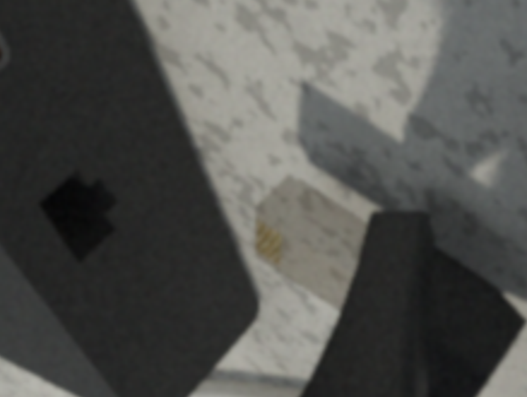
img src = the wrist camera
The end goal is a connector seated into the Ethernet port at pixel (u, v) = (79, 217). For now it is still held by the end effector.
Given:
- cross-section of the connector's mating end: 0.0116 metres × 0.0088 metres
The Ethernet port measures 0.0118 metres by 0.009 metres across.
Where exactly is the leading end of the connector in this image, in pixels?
(270, 215)

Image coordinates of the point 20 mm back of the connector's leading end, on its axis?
(403, 303)

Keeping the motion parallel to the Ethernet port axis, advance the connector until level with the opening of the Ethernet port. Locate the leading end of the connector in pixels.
(127, 152)

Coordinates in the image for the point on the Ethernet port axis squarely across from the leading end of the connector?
(224, 285)

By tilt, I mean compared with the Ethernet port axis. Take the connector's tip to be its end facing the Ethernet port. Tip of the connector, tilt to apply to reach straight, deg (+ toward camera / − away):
-15°

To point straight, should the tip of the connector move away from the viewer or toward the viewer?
away

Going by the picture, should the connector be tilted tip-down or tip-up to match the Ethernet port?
tip-down

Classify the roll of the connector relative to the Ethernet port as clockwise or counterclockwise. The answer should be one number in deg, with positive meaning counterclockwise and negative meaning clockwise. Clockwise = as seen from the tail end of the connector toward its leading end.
0

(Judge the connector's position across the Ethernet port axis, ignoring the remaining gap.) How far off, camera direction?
2.3 mm too far from the camera.

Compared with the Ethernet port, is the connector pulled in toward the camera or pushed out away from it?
Pushed out

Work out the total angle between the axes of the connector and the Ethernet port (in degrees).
17
